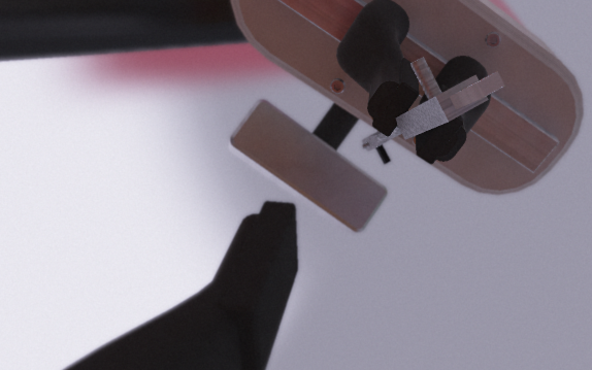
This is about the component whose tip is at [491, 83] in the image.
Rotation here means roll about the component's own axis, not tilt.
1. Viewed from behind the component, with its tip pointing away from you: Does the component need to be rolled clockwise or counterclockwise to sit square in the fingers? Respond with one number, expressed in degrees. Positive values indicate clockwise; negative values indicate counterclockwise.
30
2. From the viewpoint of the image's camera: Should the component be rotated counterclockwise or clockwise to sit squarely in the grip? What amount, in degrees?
30 deg counterclockwise
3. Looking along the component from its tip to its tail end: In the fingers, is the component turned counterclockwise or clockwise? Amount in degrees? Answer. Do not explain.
30 deg clockwise
